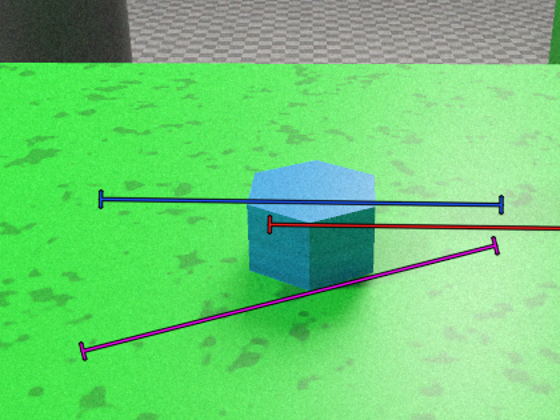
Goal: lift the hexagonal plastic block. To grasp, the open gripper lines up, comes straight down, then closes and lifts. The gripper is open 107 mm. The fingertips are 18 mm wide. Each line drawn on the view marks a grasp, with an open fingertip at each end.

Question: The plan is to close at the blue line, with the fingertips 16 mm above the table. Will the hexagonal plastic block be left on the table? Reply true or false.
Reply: false
